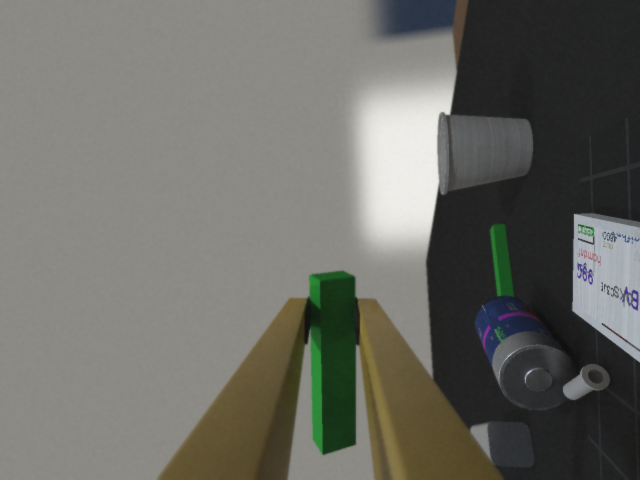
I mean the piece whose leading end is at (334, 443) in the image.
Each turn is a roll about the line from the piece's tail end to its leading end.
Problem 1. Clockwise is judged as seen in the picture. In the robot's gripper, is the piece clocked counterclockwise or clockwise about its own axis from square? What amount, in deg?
25° counterclockwise

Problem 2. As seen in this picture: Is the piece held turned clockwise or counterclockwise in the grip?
Counterclockwise
